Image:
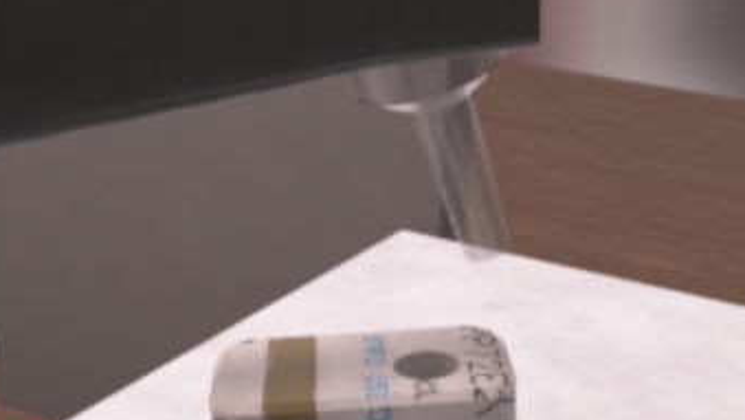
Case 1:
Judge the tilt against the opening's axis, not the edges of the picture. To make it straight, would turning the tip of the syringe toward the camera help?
Yes

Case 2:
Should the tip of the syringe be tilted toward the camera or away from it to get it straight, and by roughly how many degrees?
Toward the camera, 9°

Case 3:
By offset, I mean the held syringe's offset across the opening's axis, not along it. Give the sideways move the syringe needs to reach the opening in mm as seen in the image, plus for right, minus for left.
-6.4 mm

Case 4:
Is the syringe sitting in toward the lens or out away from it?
out

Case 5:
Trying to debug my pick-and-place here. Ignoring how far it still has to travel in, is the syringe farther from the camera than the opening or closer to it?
Farther

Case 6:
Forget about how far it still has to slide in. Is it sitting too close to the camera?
No

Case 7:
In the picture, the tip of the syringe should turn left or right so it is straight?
left

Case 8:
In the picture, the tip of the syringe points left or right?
right

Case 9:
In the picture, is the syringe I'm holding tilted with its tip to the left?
No
